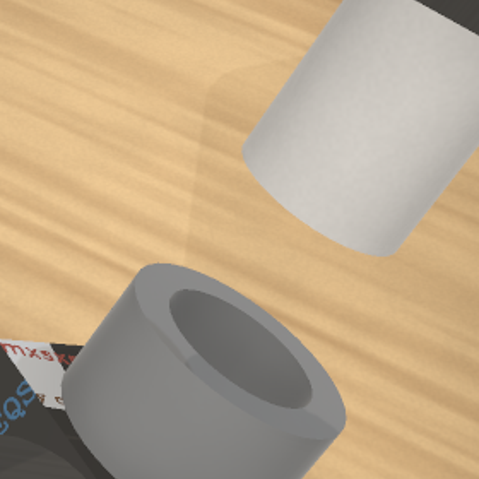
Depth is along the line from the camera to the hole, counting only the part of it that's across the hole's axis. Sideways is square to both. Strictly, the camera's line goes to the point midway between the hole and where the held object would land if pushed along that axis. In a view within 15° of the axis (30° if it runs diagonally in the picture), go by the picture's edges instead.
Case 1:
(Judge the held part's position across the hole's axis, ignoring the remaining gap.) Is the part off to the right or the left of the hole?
It's off to the left.
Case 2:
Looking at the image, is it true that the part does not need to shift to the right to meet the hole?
No
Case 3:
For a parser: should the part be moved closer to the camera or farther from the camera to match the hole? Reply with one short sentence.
It should be moved farther from the camera.
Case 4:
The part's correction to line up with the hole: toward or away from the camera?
Away
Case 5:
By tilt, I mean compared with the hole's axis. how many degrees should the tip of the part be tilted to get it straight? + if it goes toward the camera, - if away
+3°
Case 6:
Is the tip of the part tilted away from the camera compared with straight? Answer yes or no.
yes
